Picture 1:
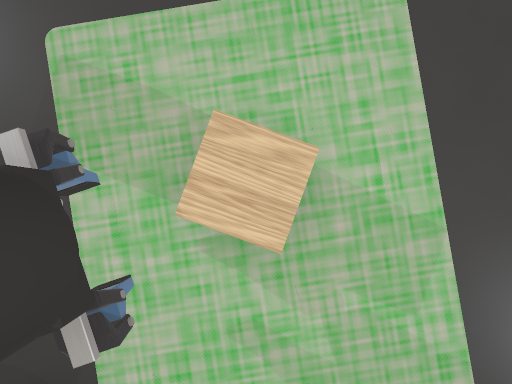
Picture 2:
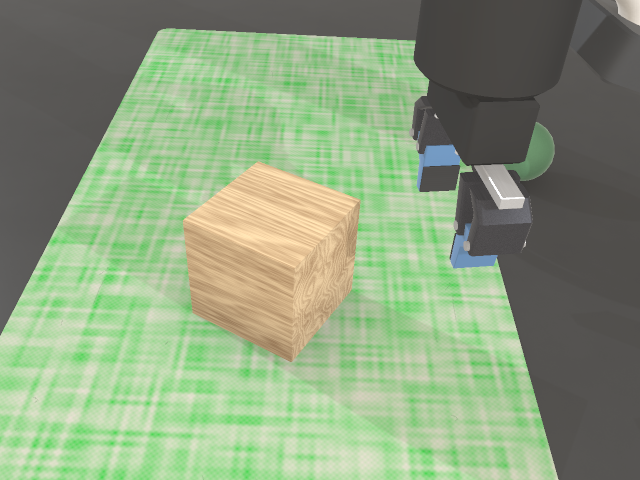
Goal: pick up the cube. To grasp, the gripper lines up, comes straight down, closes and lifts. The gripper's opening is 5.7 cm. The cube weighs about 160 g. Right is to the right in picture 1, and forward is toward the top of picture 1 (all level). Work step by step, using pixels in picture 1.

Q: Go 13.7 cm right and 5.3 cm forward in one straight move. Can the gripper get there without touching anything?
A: Path of the gripper's tip: (99, 235) to (326, 147)
Height above the table: 4.8 cm to 4.8 cm
After 6.8 cm, a finger hits the cube at (234, 236).
Answer: No
